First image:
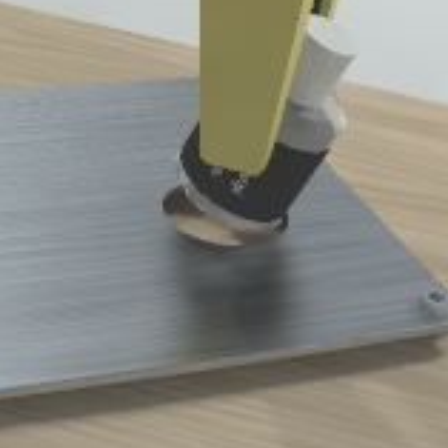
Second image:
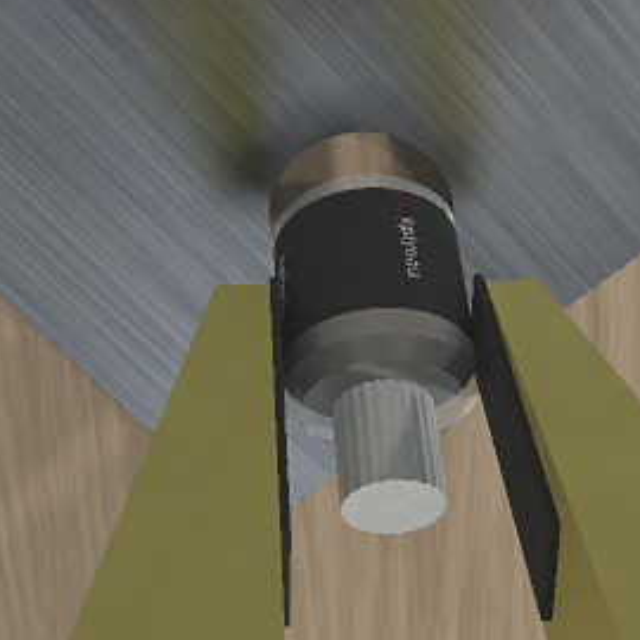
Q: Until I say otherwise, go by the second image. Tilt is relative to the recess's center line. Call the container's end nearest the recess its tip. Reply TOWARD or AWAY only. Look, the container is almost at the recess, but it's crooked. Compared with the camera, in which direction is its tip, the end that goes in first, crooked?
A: TOWARD
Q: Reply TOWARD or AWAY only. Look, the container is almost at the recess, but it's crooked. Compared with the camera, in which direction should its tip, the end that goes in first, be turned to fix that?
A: AWAY
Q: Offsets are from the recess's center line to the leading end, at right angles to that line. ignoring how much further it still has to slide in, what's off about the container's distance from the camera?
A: it's too close
